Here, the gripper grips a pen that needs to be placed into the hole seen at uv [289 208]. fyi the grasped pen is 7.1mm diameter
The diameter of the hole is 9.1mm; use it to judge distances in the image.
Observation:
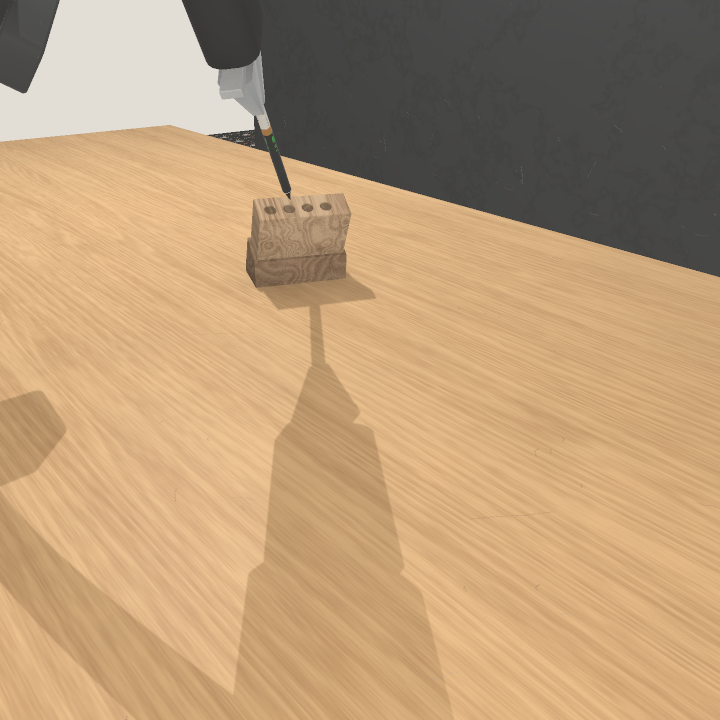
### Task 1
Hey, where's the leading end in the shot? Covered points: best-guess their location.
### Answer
[290, 199]

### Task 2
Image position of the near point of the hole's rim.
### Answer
[288, 212]

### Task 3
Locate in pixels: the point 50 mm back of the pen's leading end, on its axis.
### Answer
[275, 155]

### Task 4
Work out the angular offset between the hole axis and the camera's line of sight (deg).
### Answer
48 degrees

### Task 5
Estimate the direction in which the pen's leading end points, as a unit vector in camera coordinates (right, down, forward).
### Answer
[0.13, 0.43, 0.89]

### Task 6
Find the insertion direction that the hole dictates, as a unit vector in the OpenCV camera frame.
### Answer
[-0.17, 0.58, 0.79]

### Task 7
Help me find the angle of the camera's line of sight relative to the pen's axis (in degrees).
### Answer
41 degrees

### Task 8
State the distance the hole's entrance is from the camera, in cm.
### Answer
55.1 cm

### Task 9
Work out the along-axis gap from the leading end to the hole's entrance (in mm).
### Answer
1.2 mm

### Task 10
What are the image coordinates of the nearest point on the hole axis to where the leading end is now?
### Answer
[289, 207]

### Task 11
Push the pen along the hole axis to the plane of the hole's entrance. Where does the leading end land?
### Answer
[290, 200]

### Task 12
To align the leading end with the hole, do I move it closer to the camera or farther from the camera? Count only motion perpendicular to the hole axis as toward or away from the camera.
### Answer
closer

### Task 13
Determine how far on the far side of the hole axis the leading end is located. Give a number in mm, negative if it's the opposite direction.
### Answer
+9.2

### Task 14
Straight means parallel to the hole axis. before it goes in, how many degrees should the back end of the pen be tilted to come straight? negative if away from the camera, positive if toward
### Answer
-11°

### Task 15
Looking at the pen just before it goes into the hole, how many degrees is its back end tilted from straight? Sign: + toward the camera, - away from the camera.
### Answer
+11°

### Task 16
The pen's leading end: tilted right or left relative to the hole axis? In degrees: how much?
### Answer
right, 17 degrees

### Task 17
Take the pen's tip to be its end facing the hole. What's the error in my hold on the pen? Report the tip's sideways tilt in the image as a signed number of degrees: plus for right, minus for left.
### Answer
17°
